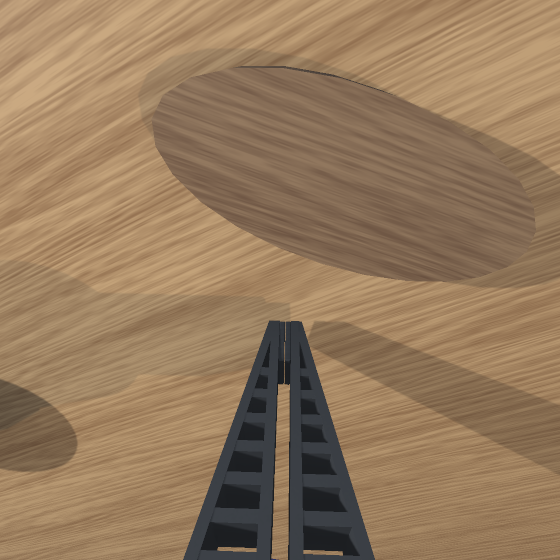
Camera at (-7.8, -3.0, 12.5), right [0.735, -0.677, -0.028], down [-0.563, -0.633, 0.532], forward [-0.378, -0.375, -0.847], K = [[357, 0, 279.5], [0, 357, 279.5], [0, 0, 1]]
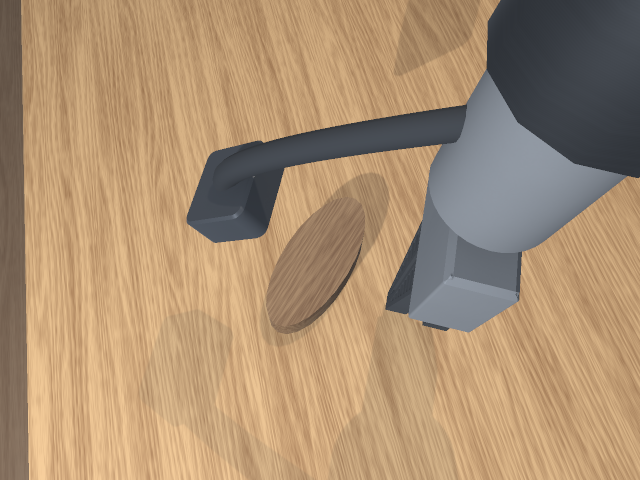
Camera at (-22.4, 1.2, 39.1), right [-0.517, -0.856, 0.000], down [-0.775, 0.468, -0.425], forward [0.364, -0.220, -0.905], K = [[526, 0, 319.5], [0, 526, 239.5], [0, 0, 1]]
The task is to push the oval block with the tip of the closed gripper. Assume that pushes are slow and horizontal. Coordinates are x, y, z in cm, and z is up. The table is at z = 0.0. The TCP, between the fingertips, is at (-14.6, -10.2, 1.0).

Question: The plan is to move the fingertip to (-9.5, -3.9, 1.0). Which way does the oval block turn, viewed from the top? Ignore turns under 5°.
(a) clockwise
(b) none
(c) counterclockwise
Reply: a
